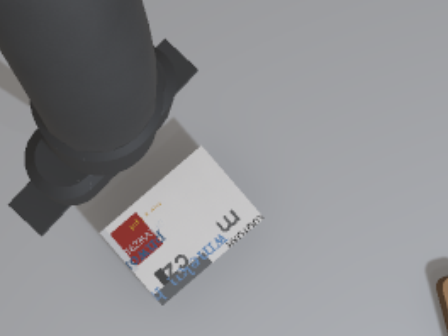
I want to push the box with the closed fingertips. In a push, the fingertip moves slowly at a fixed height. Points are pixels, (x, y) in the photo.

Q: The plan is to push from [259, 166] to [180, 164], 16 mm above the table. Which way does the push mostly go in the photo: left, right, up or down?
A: left

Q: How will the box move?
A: It slides, and turns counterclockwise by about 25° (seen from above).
